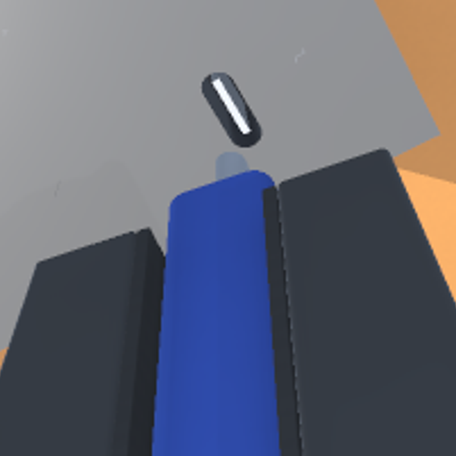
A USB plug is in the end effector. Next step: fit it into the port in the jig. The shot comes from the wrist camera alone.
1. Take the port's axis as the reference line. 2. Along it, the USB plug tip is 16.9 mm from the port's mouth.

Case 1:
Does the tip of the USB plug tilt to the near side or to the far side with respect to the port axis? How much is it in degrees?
near side, 2°

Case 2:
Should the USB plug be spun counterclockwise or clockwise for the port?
Counterclockwise

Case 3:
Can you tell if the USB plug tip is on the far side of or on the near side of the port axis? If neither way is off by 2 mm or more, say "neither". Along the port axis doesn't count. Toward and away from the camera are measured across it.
neither

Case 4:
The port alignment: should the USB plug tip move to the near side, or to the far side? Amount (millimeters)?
far side, 1.6 mm

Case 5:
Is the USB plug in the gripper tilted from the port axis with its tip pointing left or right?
right

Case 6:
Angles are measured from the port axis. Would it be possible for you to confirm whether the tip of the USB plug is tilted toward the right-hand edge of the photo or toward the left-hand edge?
It is tilted toward the right-hand edge.

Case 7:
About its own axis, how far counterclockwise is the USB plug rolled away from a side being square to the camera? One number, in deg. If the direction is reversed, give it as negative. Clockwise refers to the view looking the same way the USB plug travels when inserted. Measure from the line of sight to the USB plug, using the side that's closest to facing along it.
19
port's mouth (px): (232, 110)
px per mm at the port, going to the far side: 9.1
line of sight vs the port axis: 28°
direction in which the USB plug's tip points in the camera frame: [-0.01, -0.47, 0.88]
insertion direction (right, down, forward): [-0.09, -0.43, 0.90]
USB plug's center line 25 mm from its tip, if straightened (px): (288, 418)
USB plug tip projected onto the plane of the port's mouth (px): (225, 97)
